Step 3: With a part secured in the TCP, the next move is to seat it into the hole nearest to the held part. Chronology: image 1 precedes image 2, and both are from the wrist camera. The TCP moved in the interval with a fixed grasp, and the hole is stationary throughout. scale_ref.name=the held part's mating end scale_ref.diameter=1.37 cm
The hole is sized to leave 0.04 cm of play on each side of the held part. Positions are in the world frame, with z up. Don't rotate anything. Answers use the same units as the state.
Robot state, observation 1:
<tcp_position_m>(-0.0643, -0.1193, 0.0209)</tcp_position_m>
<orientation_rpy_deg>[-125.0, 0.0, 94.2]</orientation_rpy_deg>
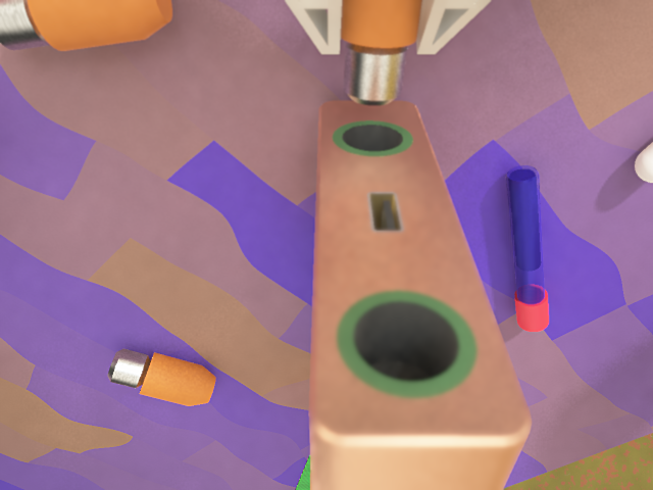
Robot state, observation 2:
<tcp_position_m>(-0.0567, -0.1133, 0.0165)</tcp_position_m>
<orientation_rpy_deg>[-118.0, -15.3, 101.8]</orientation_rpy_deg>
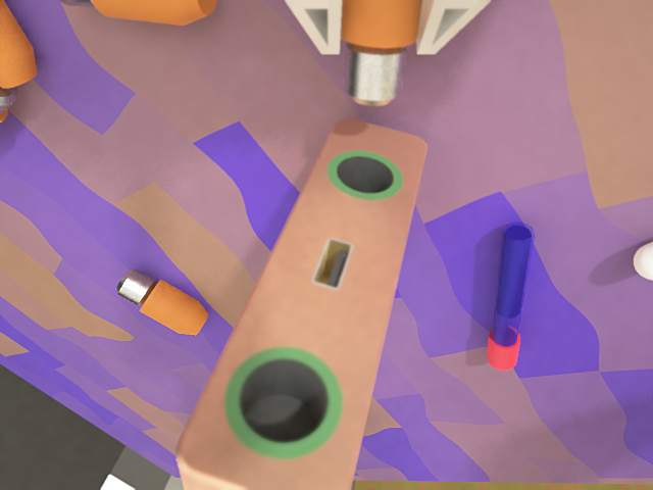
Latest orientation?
[-118.0, -15.3, 101.8]

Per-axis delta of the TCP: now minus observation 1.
(0.0076, 0.0060, -0.0044)

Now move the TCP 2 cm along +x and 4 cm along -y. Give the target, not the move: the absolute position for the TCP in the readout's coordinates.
(-0.0367, -0.1533, 0.0165)
